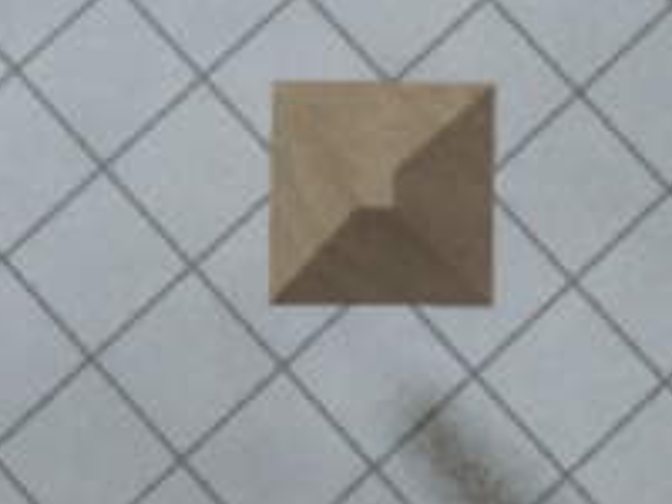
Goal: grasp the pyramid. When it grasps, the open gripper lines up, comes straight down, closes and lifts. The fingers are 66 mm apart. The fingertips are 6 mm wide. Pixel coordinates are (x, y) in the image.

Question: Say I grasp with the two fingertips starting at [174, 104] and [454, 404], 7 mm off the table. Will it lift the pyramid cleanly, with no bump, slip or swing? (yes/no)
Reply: no
